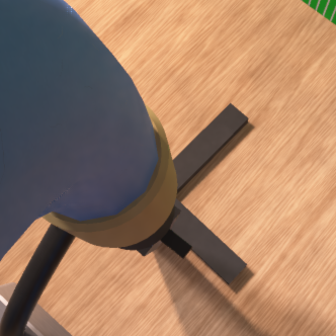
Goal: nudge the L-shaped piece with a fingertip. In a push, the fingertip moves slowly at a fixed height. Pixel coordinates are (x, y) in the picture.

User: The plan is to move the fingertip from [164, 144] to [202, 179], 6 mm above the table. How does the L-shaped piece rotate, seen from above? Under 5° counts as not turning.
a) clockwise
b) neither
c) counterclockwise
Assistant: a
